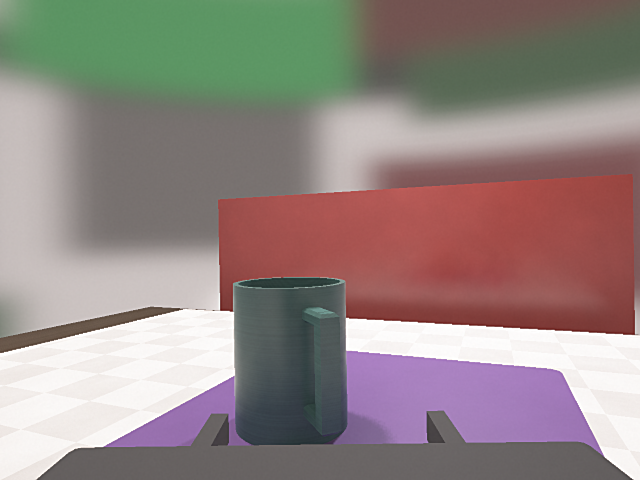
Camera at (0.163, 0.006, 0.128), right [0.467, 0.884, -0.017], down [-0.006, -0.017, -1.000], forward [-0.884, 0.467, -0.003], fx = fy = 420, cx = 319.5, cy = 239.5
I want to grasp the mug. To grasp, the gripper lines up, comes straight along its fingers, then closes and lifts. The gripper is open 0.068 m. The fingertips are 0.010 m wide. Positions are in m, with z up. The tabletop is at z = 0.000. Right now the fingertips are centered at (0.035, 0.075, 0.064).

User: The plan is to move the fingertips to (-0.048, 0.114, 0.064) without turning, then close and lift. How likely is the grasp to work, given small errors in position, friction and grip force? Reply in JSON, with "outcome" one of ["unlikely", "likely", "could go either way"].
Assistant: {"outcome": "could go either way"}

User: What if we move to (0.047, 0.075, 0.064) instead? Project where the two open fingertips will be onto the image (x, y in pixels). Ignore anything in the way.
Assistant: (239, 440) and (451, 438)

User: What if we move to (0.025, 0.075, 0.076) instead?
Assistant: (221, 383) and (406, 381)

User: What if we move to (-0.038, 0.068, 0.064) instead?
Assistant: (174, 372) and (311, 370)

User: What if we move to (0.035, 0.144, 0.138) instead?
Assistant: (386, 215) and (548, 212)
